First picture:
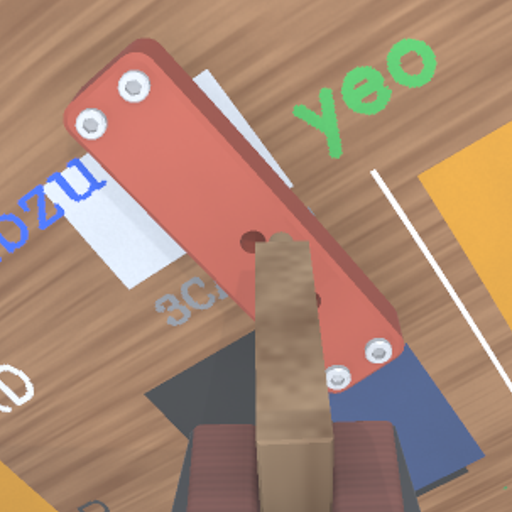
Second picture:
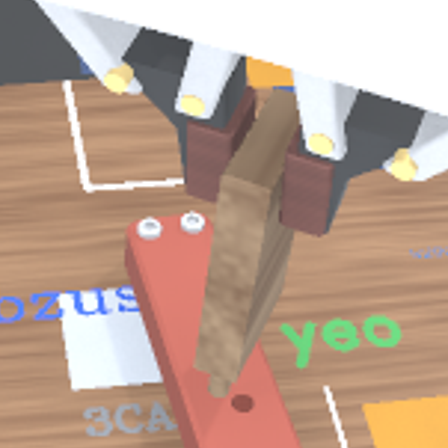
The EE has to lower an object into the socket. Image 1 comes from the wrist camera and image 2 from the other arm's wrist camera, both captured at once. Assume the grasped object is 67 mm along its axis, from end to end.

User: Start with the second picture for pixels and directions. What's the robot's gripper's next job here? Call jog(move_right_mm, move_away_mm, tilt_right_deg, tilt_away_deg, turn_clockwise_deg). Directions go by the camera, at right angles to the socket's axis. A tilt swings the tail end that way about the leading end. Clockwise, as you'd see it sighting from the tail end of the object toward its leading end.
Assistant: jog(0.0, 0.1, -1, 0, -38)
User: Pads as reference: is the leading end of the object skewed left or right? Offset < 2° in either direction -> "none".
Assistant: none
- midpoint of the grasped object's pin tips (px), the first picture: (282, 281)
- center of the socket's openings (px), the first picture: (281, 272)
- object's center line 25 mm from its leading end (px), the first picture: (286, 351)
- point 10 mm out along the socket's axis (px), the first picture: (282, 297)
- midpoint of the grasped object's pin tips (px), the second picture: (232, 363)
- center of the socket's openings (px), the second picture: (231, 372)
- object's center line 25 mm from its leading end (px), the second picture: (246, 287)
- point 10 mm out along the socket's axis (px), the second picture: (235, 344)
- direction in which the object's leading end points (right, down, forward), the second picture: [-0.03, 0.65, 0.76]
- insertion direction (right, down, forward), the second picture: [-0.01, 0.65, 0.76]
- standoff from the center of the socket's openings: 4 mm
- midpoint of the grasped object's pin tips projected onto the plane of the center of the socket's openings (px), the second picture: (231, 373)
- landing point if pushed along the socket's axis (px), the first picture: (281, 272)
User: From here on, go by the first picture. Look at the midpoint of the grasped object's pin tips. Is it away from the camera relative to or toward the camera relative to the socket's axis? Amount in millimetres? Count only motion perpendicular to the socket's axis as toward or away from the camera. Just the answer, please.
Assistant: 0 mm
